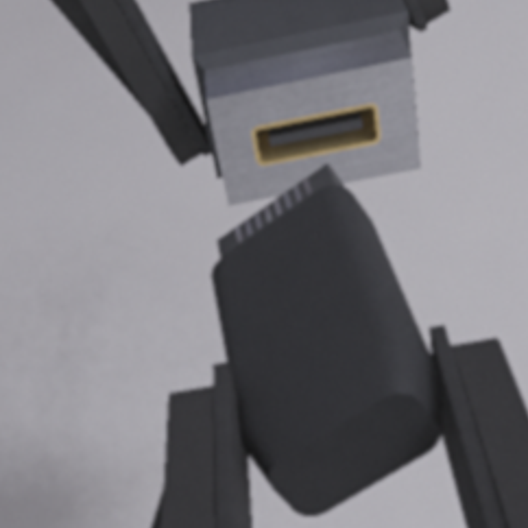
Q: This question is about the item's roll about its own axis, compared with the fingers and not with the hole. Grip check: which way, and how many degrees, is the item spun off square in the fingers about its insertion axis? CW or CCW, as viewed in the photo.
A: CCW 25°

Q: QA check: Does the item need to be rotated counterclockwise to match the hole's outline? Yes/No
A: No

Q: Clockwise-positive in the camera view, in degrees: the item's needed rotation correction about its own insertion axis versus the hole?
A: 25°

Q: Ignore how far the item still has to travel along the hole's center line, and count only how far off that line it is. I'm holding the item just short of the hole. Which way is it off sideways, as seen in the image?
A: Left.

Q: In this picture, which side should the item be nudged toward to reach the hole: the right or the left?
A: It should be nudged toward the right.

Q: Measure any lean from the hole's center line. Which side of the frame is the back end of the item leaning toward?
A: Right

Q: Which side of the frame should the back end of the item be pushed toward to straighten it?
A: Left

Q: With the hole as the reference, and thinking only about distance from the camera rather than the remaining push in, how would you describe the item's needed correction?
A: Further from the camera

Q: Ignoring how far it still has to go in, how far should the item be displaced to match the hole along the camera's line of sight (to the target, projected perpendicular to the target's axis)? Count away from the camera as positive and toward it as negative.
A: +3.8 mm
